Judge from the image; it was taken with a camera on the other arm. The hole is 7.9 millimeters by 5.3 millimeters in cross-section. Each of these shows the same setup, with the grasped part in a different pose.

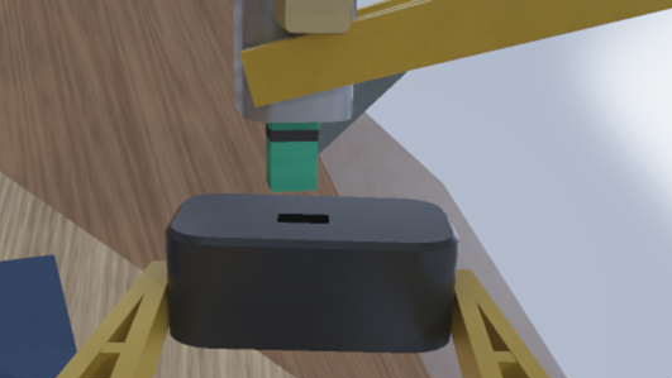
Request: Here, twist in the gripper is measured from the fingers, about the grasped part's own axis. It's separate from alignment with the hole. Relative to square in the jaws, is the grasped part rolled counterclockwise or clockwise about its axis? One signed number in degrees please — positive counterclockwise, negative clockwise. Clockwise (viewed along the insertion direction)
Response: 13
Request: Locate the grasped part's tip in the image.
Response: (291, 187)
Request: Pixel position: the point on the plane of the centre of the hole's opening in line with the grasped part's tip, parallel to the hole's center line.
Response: (290, 220)
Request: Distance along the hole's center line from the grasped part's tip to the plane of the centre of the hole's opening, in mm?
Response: 5.2 mm

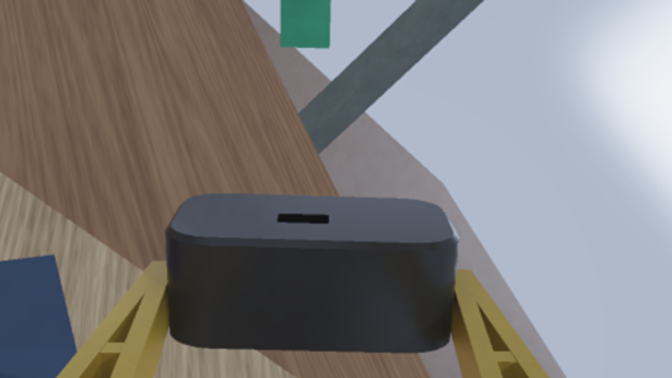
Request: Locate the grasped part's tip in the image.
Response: (305, 46)
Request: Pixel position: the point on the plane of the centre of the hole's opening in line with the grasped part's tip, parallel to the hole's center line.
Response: (302, 218)
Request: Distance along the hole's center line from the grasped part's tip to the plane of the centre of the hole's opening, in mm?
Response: 25.1 mm

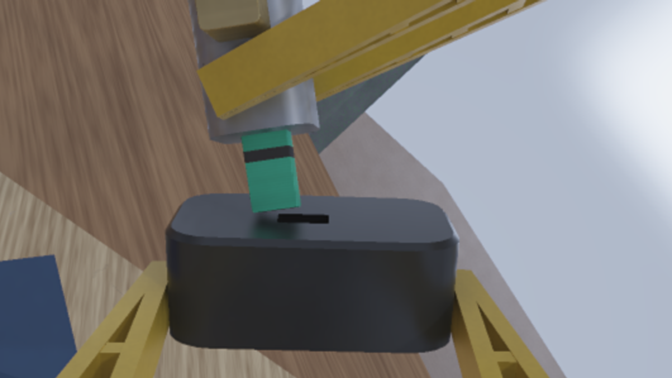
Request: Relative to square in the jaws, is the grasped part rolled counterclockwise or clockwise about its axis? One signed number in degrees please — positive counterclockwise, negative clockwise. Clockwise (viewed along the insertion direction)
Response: 0
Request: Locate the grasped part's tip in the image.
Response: (277, 209)
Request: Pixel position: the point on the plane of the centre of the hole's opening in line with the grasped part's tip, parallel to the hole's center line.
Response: (277, 217)
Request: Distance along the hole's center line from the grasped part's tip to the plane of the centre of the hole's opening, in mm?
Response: 1.3 mm

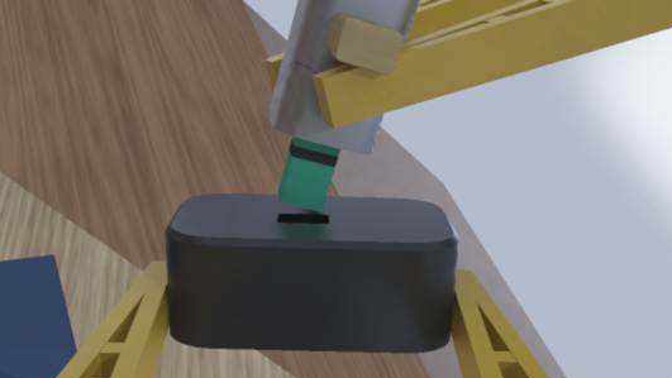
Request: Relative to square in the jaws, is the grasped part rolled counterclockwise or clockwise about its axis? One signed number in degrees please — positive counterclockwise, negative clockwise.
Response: -12
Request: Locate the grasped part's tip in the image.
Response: (299, 203)
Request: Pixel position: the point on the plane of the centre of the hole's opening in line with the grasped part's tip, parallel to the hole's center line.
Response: (298, 209)
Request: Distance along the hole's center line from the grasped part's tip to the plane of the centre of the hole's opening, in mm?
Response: 1.1 mm
